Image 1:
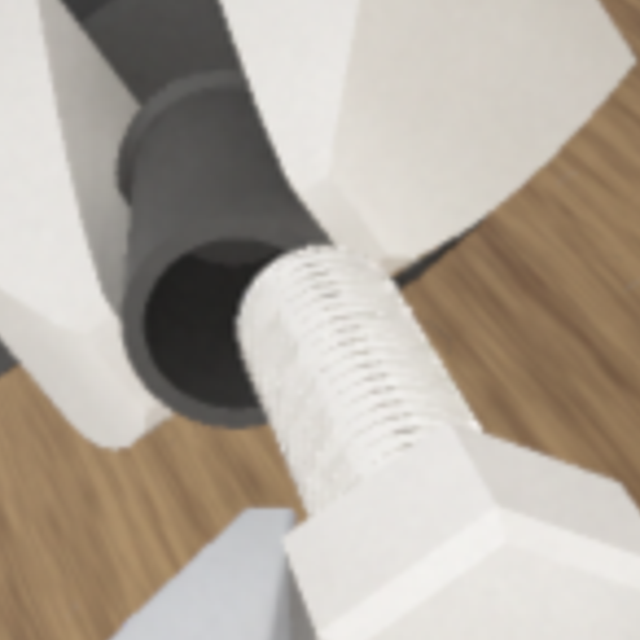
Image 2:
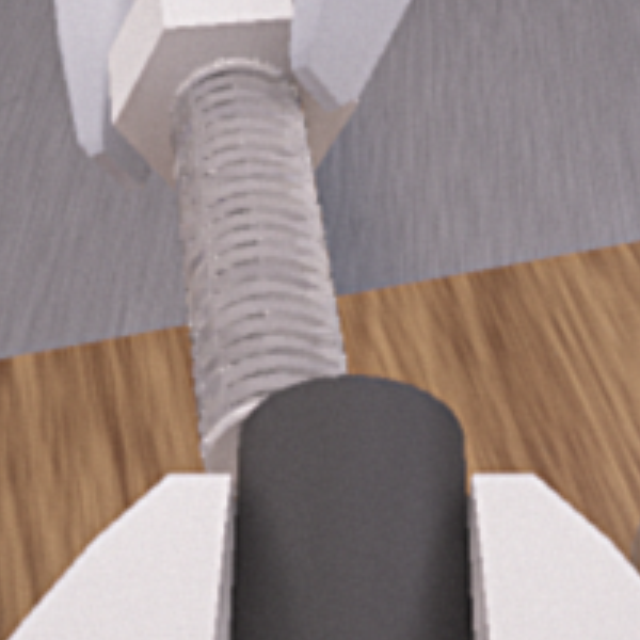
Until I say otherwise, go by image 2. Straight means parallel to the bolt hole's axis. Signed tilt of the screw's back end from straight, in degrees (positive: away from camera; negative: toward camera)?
+4.6°
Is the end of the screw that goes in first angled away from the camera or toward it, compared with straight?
toward
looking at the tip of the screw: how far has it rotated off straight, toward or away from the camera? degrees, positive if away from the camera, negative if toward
-4.6°
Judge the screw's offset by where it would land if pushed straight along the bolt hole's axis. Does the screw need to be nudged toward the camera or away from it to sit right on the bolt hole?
Toward it
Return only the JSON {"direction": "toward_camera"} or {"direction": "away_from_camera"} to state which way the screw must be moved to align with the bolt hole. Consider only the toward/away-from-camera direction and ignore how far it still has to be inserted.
{"direction": "toward_camera"}
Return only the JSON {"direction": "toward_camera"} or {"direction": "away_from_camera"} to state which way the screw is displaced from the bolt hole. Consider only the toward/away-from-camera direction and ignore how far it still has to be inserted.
{"direction": "away_from_camera"}
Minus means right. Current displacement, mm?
5.0 mm
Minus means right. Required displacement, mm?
-5.0 mm
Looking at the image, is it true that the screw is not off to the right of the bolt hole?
Yes
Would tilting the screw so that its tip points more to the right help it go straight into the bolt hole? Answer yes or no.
no
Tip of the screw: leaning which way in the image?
Right
